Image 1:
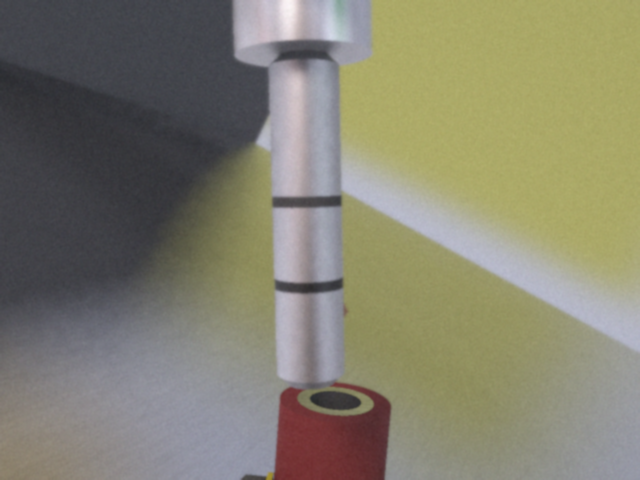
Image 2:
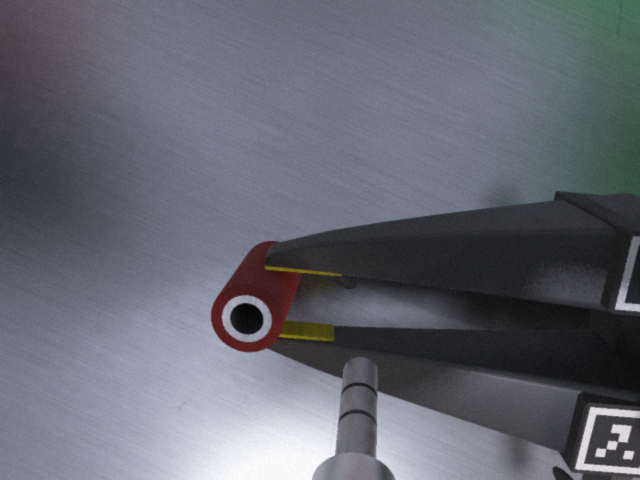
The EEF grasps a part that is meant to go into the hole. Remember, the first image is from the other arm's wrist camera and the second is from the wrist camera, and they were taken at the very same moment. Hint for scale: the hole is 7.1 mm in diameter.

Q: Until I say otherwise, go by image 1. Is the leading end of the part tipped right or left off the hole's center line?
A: Right

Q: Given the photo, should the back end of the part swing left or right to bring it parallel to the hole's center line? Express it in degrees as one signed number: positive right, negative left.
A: +6

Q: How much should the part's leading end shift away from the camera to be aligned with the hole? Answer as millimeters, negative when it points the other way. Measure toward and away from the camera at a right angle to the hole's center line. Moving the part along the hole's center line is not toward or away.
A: +24.1

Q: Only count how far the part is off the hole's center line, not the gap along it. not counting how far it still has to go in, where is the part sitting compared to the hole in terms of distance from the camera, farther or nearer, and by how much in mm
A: nearer, 24.1 mm

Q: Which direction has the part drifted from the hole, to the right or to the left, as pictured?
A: It has drifted to the left.

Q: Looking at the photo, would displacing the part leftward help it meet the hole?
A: No

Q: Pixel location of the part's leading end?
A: [311, 381]

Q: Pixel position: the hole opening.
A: [335, 400]

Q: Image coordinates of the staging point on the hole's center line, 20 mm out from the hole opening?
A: [347, 254]

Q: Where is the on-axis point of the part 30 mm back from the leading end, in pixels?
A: [303, 55]

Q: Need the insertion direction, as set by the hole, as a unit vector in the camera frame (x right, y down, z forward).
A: [-0.08, 0.99, 0.10]

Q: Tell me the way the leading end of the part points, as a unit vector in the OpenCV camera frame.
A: [0.02, 1.00, 0.10]

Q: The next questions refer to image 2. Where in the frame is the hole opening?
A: [246, 318]

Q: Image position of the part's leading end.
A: [360, 368]

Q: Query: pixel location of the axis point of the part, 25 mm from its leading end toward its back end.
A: [355, 462]

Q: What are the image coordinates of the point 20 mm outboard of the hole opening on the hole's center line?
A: [223, 364]

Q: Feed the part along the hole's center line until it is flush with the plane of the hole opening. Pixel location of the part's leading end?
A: [362, 344]

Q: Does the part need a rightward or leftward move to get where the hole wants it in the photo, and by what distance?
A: Leftward, 24.2 mm

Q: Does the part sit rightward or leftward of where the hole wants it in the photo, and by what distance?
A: Rightward, 24.2 mm
